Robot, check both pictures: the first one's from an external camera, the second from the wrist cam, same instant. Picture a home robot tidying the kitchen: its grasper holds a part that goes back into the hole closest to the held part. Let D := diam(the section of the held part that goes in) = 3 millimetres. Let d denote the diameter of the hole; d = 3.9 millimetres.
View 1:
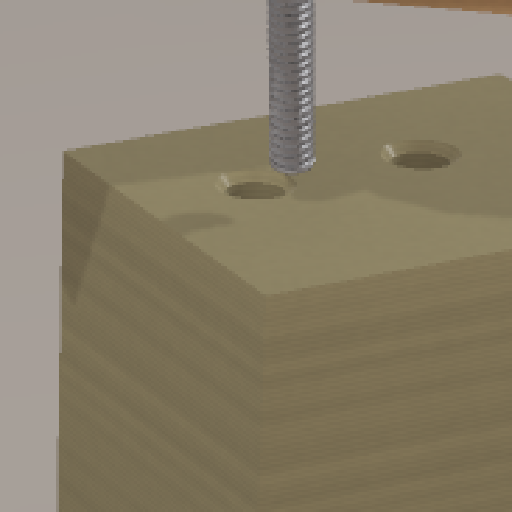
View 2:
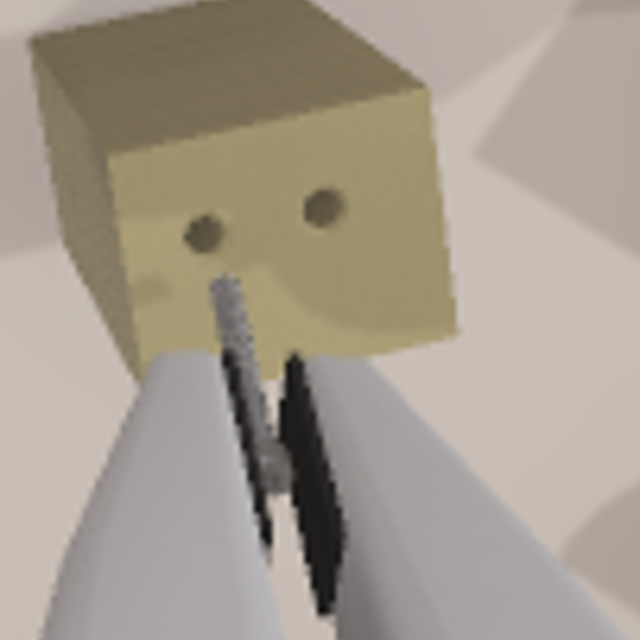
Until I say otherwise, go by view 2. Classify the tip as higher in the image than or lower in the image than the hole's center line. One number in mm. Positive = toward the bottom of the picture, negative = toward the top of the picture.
3.7

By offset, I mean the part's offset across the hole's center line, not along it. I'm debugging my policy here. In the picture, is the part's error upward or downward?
Downward

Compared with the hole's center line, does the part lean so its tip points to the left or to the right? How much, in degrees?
Right, 8°

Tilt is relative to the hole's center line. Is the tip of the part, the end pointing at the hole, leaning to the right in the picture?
Yes

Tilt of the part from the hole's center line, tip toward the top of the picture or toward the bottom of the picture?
Up

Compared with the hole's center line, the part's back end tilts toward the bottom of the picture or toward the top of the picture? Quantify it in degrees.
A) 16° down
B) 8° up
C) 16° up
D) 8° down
A
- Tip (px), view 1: (292, 161)
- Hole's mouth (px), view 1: (255, 184)
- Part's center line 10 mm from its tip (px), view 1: (291, 35)
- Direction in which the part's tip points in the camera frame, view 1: [0.06, 0.71, 0.71]
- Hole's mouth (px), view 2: (206, 237)
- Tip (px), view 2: (224, 284)
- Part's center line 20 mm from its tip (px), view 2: (257, 439)
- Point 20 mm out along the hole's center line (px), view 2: (272, 327)
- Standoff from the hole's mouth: 2.8 mm
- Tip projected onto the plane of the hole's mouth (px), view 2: (215, 273)
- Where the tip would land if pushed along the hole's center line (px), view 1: (290, 203)

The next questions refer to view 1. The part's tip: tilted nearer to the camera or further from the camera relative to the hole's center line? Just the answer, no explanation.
Further
